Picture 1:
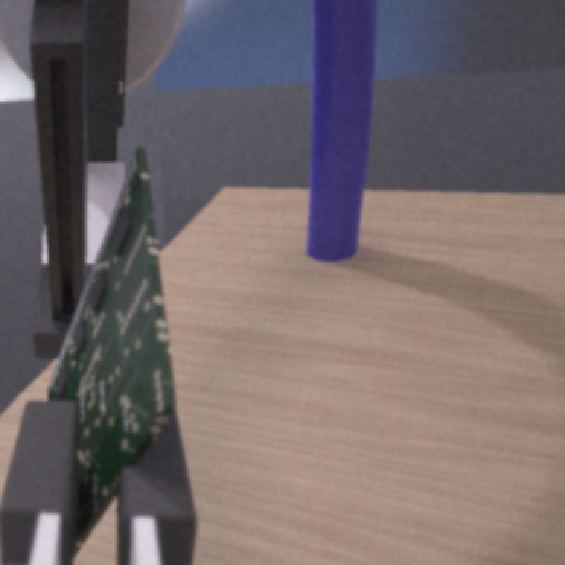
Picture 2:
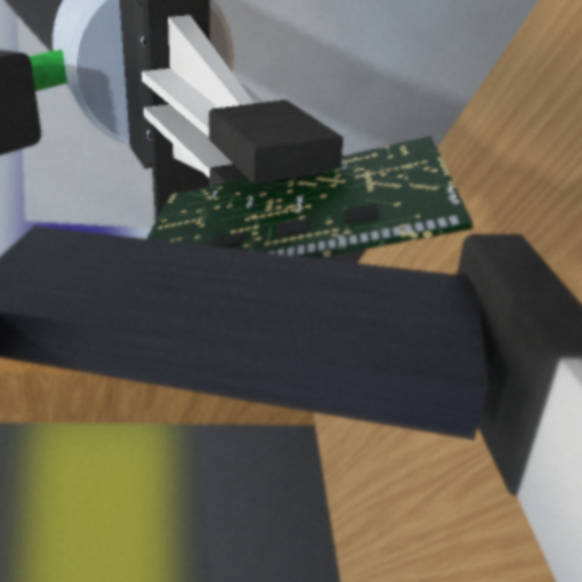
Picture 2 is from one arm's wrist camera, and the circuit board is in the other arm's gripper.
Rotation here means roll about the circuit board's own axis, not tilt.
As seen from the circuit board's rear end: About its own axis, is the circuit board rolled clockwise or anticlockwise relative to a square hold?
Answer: clockwise

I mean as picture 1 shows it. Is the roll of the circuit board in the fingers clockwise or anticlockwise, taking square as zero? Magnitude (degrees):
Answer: clockwise, 16°

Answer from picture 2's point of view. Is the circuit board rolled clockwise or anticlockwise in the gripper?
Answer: anticlockwise

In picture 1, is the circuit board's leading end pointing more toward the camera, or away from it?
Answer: away
